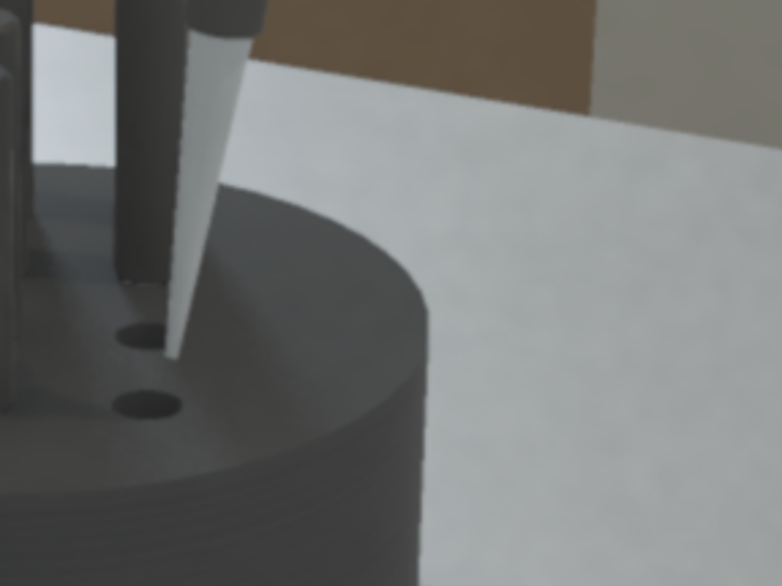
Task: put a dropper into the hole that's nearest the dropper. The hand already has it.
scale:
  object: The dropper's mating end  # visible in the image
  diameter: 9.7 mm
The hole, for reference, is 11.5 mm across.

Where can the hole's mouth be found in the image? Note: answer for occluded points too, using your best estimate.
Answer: (147,404)
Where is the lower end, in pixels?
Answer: (171,356)
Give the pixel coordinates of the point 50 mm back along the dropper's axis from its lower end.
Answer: (218,49)
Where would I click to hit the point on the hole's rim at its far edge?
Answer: (147,390)
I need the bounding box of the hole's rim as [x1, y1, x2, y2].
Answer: [111, 390, 182, 420]
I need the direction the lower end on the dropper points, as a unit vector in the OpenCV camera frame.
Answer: [-0.13, 0.94, 0.31]
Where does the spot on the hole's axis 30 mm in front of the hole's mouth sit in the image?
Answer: (148,230)
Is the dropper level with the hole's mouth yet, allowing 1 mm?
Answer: No
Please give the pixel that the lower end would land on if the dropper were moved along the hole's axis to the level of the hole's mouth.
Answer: (170,420)
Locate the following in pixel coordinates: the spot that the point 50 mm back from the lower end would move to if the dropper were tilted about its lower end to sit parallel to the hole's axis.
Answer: (174,53)
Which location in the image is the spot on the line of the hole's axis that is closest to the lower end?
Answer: (147,340)
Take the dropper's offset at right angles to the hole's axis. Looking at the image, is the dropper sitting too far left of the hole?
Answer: No
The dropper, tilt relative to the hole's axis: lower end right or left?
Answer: Left
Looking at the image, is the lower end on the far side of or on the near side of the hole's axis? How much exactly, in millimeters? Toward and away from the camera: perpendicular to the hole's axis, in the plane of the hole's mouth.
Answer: Near side, 6.0 mm
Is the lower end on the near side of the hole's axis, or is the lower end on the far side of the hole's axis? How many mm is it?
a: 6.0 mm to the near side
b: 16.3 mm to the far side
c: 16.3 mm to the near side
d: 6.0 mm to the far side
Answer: a
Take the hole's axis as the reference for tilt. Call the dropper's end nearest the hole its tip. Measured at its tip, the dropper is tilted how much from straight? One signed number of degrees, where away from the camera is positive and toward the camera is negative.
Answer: -4.7°
